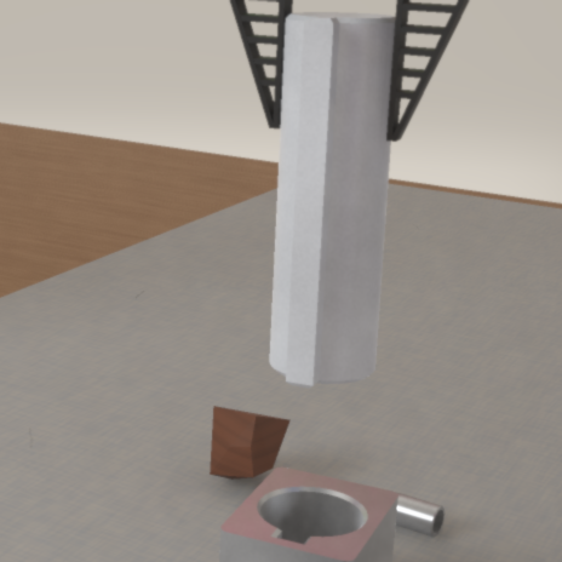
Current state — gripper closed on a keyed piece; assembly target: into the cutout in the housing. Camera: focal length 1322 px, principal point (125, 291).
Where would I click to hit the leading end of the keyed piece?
(322, 368)
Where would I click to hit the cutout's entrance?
(312, 510)
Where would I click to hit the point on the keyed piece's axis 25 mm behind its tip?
(327, 276)
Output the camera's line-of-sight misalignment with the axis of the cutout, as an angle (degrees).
64
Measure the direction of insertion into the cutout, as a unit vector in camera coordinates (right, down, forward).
[-0.02, 0.95, 0.30]
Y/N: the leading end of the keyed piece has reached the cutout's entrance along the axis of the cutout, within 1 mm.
no
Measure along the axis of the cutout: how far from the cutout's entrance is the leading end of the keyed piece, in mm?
41.4 mm
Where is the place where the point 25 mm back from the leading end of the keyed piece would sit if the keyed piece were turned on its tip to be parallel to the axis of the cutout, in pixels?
(328, 277)
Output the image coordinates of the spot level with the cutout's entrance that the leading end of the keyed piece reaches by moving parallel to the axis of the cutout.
(311, 510)
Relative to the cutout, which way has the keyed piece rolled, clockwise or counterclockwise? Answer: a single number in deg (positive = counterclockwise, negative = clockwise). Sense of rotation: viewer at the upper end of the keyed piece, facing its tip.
0
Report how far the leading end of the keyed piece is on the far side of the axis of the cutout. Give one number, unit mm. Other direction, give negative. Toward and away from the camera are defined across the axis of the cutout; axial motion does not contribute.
0.1
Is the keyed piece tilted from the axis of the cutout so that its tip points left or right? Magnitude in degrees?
1 degree right
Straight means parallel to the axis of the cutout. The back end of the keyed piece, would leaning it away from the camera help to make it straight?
No
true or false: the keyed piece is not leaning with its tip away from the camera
true
